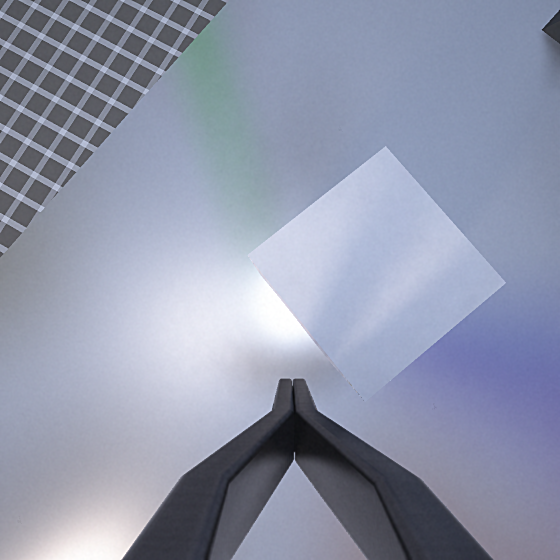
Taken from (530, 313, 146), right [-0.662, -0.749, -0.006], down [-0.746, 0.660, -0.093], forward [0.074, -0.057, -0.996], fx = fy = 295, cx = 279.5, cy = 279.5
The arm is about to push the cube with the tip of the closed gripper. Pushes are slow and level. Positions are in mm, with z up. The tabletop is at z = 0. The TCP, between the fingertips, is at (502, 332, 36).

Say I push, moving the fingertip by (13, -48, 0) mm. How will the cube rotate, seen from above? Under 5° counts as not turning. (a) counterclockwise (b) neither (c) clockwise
a
